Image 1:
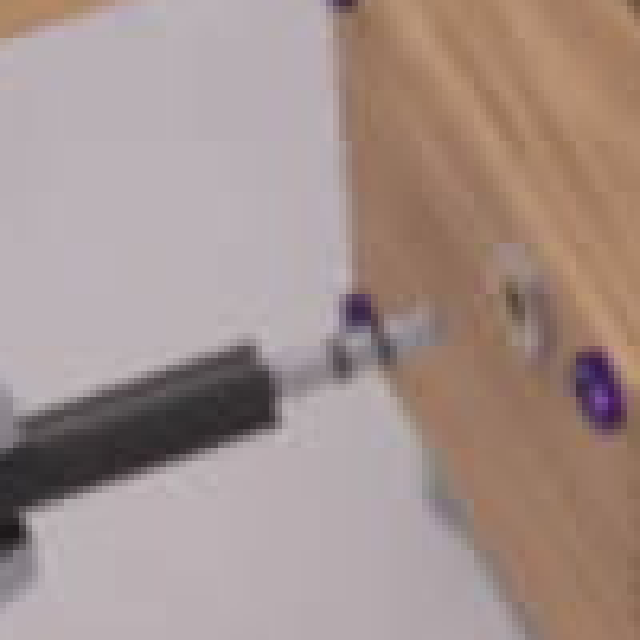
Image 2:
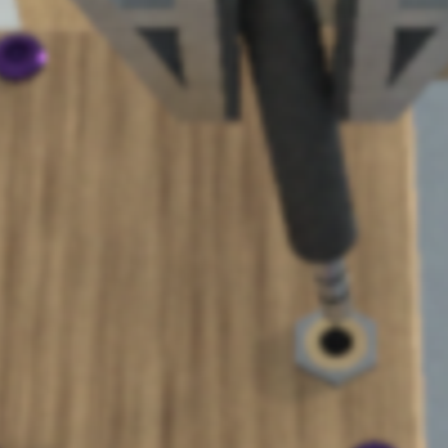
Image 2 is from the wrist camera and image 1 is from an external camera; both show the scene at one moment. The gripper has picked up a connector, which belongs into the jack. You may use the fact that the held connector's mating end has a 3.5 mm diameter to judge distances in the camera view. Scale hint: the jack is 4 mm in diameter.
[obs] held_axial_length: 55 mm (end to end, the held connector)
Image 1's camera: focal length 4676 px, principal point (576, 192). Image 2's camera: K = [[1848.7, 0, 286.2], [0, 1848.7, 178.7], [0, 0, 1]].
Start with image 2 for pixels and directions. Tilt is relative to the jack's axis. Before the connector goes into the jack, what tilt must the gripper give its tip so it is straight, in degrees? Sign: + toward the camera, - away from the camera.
-6°

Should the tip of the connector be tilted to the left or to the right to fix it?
The tip should be tilted to the left.
